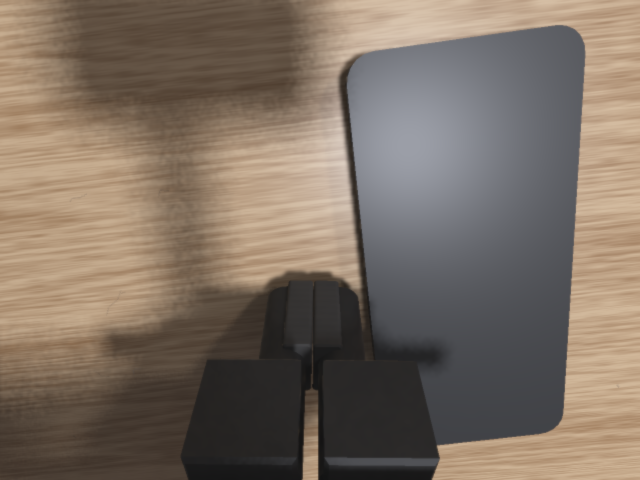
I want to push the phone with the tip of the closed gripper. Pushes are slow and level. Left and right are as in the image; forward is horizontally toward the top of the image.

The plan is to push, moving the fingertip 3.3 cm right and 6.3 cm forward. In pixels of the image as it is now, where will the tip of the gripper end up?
(423, 108)

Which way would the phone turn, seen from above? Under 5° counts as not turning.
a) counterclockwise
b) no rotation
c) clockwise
c

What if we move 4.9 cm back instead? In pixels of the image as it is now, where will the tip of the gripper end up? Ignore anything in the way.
(313, 420)
